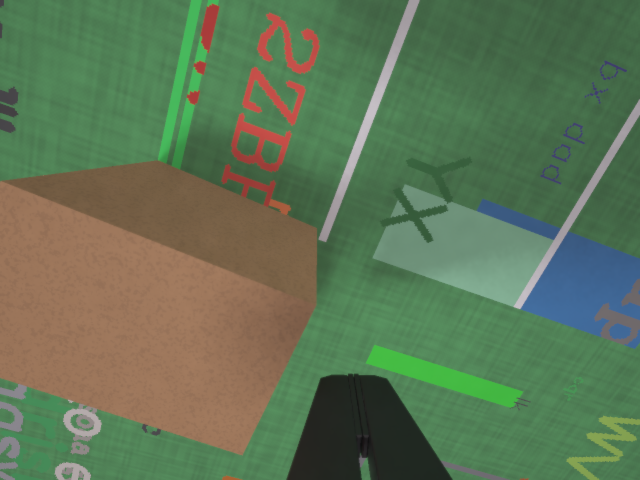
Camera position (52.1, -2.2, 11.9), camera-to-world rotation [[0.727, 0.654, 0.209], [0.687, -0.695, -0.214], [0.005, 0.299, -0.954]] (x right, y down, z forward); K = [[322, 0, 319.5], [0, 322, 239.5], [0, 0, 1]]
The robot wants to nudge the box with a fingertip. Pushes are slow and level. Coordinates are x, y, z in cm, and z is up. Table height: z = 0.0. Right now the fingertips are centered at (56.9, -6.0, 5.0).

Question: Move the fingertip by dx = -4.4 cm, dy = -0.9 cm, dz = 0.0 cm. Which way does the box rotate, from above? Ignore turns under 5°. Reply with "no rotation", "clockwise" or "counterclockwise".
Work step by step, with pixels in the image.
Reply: The push goes from (352, 382) to (197, 302).
In the image, it goes mostly left.
The center of mass is at (192, 279). Projected to the push's height, it's at (160, 314).
The push's line passes above the center of mass.
Pushing left, above the center of mass, turns it counterclockwise.
Answer: counterclockwise
